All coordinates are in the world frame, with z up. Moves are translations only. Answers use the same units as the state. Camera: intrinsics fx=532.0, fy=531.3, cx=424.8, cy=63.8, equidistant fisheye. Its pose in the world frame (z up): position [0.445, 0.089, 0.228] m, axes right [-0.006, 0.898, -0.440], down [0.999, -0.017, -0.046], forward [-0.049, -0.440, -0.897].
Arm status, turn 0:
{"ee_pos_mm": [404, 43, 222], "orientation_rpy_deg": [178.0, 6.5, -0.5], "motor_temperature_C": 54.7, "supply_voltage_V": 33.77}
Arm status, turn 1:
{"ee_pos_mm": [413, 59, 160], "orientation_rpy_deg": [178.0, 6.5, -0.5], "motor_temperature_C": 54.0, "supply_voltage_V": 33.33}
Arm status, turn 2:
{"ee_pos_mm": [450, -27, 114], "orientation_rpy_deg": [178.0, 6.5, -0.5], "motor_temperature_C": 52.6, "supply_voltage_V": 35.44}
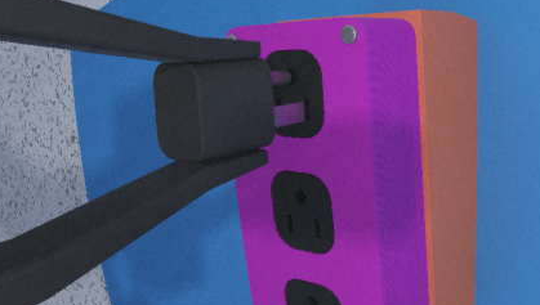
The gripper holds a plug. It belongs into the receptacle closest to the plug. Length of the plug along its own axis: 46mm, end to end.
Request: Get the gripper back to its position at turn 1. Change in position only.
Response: [-37, 86, 46]
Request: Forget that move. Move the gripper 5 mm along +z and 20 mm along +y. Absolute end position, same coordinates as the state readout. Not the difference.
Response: [450, -7, 119]
